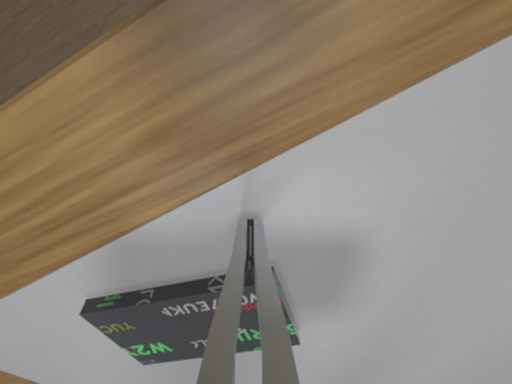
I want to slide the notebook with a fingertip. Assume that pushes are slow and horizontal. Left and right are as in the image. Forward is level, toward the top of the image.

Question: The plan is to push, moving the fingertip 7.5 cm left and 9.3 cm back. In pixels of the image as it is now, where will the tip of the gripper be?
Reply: [145, 318]

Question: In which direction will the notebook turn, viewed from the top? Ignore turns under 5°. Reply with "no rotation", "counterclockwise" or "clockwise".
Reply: counterclockwise

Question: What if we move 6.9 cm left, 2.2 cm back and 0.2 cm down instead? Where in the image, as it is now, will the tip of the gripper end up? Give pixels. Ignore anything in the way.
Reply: [127, 250]

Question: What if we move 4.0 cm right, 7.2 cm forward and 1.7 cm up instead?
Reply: [373, 104]
